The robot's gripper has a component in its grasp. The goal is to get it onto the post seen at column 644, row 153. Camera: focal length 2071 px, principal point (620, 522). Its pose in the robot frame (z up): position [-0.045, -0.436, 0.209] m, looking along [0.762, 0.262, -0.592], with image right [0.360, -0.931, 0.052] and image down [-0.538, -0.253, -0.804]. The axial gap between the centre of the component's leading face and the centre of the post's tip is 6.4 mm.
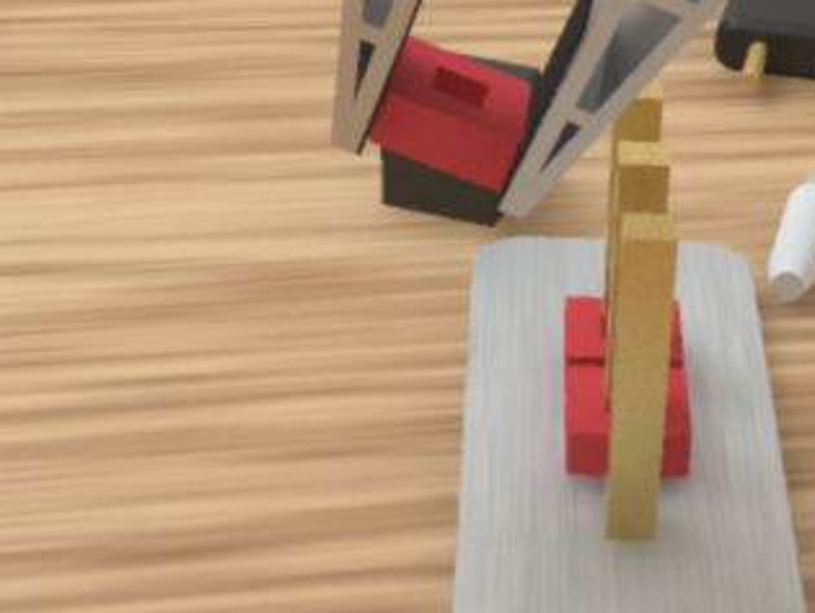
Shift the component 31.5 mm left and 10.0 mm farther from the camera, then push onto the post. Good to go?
Not yet. That move goes the wrong way. Swing the component's upper end 20° left, pivoting on its bottom. Turn it 3° counterclockwise, as seen from its upper end. Move the component 31.5 mm right and 10.0 mm farther from the camera. Then slide it straight on.
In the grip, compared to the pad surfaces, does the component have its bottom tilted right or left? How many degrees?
0°
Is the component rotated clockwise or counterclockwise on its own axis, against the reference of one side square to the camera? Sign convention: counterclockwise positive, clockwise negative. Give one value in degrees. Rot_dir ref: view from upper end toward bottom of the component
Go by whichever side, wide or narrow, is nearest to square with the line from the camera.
4
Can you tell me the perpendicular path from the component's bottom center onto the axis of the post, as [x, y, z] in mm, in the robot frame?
[21.1, -25.5, 0.0]
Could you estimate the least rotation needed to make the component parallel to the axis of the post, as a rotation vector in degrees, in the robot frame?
[-19, -7, 0]
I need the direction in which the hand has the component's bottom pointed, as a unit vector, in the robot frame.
[-0.11, 0.32, -0.94]
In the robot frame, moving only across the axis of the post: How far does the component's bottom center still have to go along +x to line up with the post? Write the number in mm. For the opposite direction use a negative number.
21.1
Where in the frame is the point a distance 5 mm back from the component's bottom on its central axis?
(452, 108)
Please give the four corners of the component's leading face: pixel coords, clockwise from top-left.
(383, 81), (510, 131), (500, 193), (366, 141)
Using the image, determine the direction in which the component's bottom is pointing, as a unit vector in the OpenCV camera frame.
[-0.39, 0.74, 0.56]
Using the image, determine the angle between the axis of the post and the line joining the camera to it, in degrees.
64°
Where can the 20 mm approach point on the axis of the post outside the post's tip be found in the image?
(651, 34)
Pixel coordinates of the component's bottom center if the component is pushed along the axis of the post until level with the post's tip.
(441, 174)
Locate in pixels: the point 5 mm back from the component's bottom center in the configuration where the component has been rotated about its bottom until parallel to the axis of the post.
(441, 106)
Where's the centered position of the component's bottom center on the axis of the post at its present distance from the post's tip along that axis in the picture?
(646, 116)
